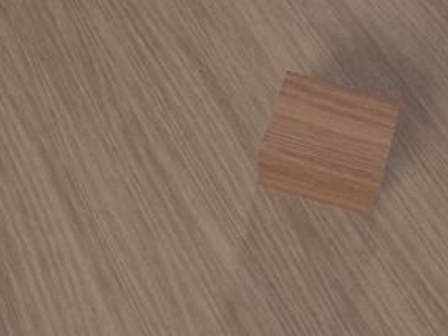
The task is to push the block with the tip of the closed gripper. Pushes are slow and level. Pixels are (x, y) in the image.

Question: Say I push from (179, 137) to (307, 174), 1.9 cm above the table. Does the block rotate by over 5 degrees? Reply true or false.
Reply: true
